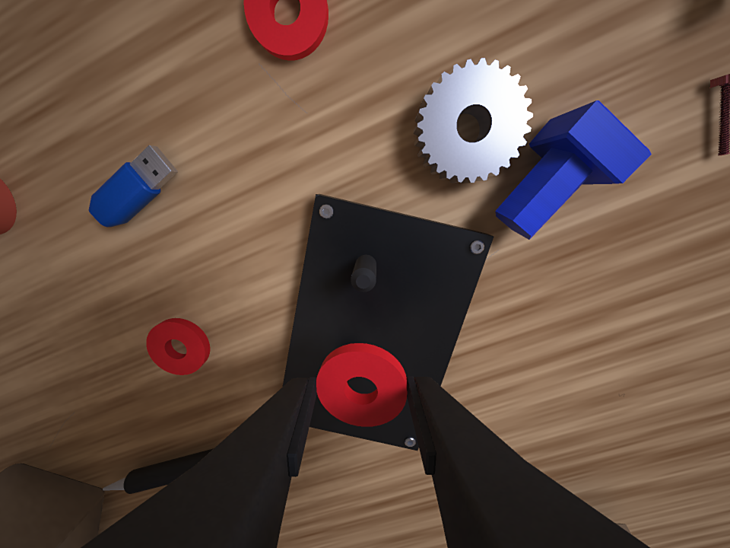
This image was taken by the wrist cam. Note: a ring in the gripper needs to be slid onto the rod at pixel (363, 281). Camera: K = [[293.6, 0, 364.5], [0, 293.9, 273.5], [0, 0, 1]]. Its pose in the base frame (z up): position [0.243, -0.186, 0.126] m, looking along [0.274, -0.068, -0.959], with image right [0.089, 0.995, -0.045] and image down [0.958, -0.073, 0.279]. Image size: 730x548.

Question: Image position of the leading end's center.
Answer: [362, 380]
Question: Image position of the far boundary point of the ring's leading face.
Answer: [358, 414]
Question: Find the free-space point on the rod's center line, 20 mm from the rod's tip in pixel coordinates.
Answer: [359, 304]
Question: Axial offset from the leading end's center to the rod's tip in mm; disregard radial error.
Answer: 10.9 mm
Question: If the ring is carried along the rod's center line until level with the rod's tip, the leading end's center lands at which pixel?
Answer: [364, 361]
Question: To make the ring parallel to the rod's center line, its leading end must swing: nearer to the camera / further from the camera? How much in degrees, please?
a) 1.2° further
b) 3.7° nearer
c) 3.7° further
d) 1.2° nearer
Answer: c
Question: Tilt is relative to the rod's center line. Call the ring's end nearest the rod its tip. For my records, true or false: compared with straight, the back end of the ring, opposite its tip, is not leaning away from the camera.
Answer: False
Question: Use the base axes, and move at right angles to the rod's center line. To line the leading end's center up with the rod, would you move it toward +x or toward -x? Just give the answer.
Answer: -x
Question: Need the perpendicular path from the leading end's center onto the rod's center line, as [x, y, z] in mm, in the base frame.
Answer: [-30.3, 2.3, 0.0]
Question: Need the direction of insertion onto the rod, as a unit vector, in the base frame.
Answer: [0.00, 0.00, -1.00]
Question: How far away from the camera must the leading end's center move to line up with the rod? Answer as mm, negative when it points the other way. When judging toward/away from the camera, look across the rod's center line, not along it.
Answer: -30.1
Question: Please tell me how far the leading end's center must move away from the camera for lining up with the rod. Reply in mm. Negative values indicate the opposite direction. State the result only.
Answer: -30.1
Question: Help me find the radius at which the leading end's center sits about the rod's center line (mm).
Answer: 30.4 mm
